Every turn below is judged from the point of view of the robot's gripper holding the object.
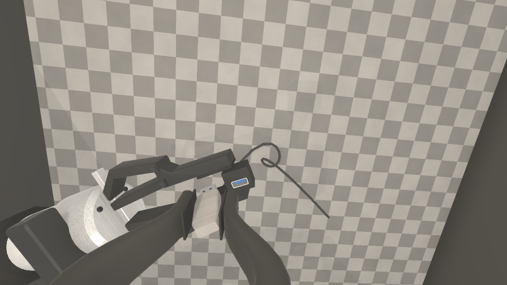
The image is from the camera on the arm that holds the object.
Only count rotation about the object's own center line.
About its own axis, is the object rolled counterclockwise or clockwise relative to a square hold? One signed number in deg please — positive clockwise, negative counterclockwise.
-19

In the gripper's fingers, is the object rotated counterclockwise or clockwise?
Counterclockwise
